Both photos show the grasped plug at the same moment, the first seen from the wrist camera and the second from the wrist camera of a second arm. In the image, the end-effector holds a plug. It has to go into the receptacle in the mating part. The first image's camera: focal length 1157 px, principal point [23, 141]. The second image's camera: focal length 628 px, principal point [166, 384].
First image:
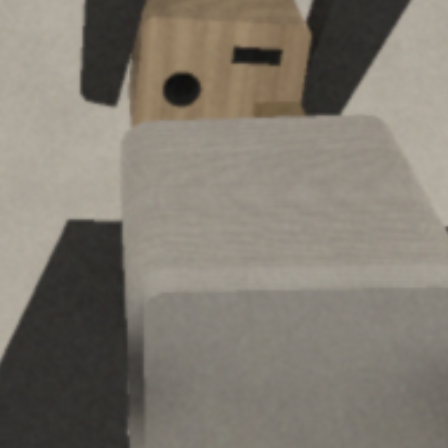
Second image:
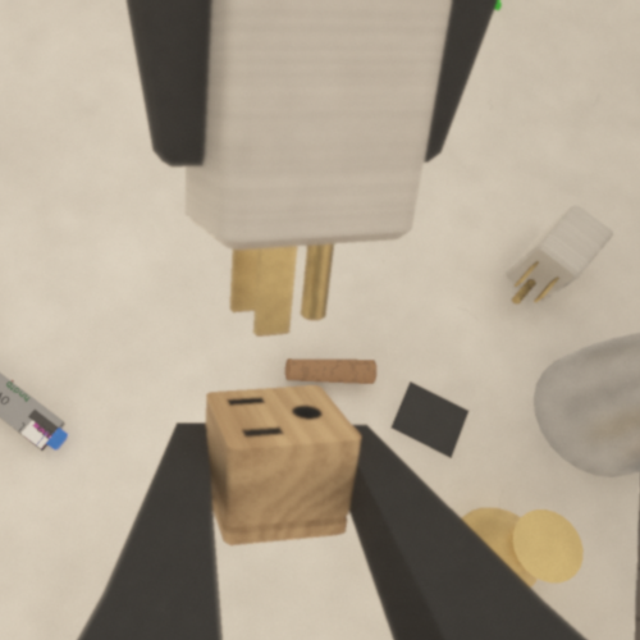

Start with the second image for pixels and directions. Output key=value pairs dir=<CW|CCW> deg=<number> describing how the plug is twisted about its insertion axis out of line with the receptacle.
dir=CCW deg=5.8
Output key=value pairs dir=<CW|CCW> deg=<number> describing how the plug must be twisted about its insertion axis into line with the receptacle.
dir=CW deg=5.8
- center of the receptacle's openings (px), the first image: [219, 91]
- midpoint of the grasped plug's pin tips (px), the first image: [237, 147]
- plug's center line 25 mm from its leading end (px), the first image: [260, 236]
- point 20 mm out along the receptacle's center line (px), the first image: [232, 146]
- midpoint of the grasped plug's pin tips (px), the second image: [283, 319]
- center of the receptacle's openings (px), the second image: [278, 414]
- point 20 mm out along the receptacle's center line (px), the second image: [287, 320]
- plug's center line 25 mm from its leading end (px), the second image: [295, 180]
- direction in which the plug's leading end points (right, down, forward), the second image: [0.00, 0.90, 0.44]
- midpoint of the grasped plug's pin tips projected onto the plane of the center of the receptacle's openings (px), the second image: [275, 414]
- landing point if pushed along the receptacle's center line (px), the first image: [223, 92]
